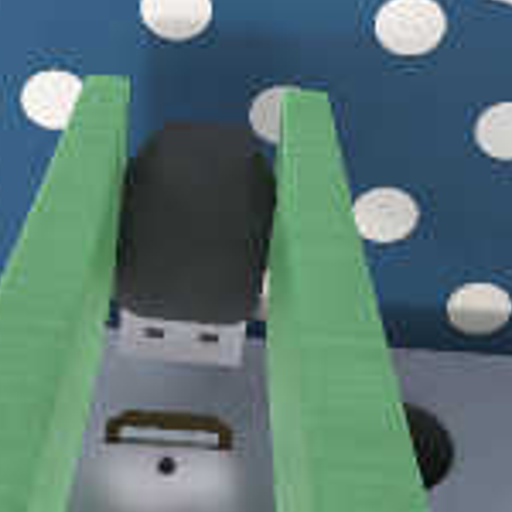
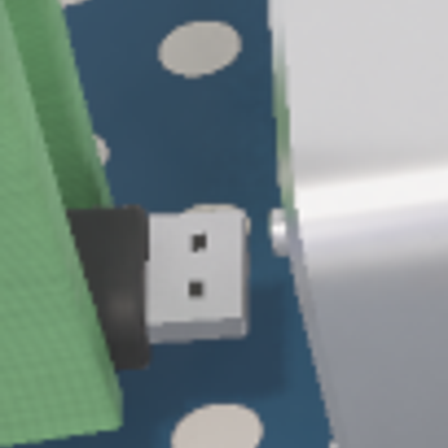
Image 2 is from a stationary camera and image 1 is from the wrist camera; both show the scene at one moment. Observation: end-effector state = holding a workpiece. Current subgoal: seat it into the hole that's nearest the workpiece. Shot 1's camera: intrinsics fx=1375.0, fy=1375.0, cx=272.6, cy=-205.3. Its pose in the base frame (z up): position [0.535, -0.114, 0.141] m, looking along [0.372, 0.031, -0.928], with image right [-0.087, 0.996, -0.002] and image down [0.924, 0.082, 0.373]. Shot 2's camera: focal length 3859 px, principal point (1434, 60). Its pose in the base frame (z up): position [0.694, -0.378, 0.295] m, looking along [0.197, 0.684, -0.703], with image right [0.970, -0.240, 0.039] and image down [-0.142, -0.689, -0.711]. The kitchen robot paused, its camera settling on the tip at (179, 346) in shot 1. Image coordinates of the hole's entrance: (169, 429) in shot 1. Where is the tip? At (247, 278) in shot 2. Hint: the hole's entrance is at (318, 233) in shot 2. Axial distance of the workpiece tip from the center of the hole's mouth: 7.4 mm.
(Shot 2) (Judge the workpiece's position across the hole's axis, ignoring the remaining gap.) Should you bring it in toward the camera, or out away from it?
In toward the camera

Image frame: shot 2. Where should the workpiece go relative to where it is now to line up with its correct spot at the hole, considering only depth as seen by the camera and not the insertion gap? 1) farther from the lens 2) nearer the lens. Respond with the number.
2

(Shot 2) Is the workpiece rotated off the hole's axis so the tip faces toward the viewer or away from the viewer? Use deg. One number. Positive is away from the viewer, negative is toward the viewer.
2

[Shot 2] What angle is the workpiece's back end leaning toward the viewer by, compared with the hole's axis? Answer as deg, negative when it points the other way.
2

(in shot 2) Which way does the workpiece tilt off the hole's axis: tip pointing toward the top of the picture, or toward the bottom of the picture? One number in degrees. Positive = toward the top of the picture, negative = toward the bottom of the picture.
-5
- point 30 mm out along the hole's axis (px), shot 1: (186, 216)
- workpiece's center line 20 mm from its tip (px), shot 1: (196, 216)
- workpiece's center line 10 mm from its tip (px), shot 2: (136, 286)
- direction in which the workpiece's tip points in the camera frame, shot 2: [0.97, -0.06, 0.23]
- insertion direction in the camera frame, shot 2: [0.97, -0.14, 0.20]
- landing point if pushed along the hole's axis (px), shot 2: (326, 267)
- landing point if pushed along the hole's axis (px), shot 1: (175, 395)

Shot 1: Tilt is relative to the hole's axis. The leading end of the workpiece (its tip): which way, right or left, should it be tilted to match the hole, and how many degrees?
Right, 2°
